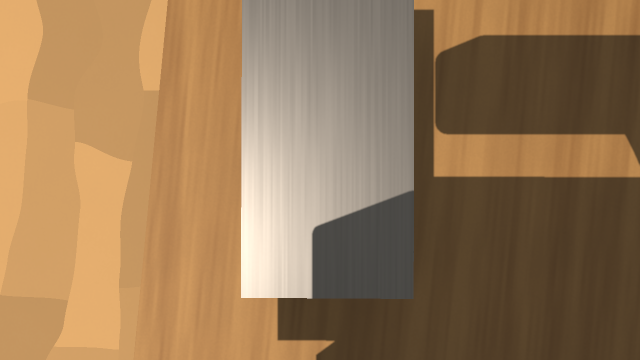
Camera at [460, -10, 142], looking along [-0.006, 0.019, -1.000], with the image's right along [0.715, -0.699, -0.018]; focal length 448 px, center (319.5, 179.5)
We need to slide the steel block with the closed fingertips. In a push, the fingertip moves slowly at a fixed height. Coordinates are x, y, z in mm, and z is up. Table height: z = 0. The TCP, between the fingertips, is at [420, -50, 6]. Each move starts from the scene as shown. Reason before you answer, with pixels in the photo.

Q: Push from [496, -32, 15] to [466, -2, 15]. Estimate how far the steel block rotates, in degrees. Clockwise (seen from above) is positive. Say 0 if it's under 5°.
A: Center of mass: [327, 149]
Path: [476, 148] to [324, 148]
The line of the push goes through the center of mass.
That leaves almost no lever to turn it.
Answer: 0

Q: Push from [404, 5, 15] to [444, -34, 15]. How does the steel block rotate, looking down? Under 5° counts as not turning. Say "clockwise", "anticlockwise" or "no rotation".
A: Center of mass: [327, 149]
Path: [152, 284] to [348, 285]
Looking along the push, its line passes 39 mm right of the center of mass.
Pushing on the right turns it counterclockwise.
Answer: anticlockwise
